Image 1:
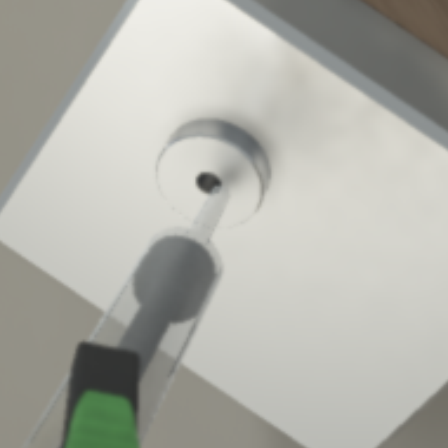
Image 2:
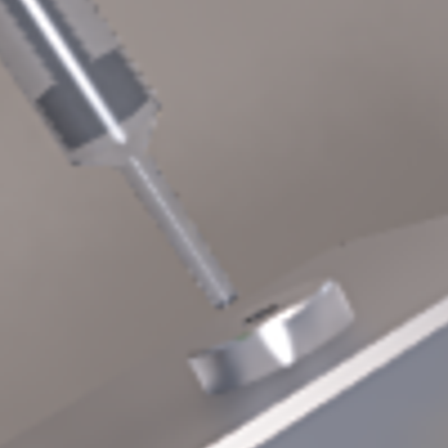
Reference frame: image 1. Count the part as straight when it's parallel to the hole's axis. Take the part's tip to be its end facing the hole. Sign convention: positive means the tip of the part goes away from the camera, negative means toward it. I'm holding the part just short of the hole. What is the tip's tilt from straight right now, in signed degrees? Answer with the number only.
9

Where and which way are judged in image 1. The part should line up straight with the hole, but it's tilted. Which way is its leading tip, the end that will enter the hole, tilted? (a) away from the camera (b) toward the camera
a

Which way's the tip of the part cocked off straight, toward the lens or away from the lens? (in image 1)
Away

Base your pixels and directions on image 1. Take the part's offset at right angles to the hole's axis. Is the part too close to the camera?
Yes.

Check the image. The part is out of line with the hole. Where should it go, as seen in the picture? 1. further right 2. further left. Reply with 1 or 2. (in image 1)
2
